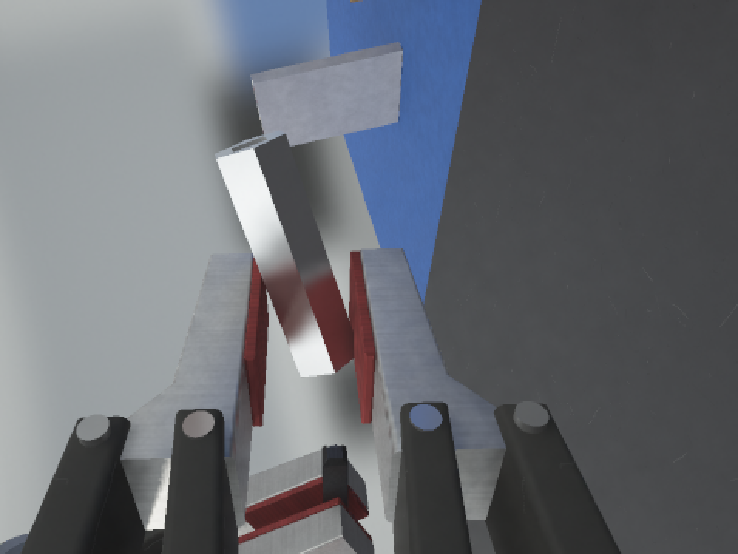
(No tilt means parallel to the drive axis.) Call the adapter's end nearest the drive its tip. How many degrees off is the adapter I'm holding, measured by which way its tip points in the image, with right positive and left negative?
17°

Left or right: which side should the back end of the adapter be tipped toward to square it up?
Right

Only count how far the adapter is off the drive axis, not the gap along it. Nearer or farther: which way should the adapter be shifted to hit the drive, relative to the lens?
Farther

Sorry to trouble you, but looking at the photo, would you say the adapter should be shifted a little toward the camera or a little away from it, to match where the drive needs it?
away

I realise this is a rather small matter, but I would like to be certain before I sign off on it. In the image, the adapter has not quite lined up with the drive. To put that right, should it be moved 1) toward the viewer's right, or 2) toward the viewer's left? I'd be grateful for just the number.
1

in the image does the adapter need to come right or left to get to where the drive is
right

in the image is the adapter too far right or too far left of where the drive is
too far left

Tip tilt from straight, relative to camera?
7° toward the camera.

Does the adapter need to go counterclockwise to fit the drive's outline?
No

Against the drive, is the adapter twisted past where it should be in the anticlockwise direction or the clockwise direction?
anticlockwise

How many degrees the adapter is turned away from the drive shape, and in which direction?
13° counterclockwise
